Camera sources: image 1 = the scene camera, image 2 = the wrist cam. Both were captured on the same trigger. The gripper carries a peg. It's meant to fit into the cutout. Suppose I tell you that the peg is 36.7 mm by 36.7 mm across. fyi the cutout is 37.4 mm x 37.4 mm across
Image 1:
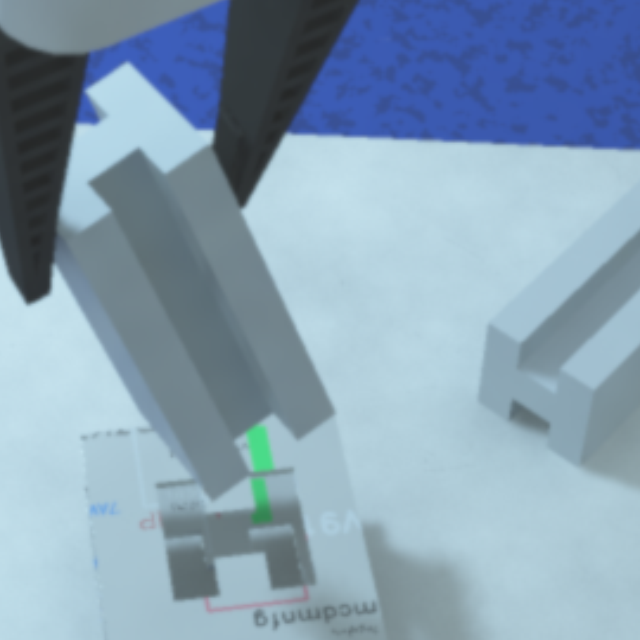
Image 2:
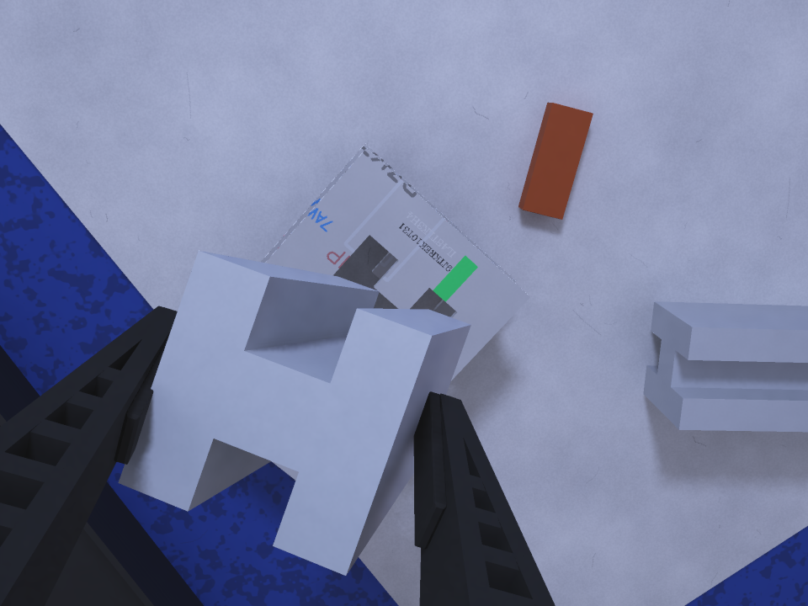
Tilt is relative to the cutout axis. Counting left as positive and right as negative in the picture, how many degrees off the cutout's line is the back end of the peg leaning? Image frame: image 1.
18.2°
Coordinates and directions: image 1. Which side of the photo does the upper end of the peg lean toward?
The left.
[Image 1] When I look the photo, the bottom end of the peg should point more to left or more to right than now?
left
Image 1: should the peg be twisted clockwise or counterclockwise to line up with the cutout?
clockwise
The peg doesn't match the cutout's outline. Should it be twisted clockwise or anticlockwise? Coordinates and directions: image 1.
clockwise
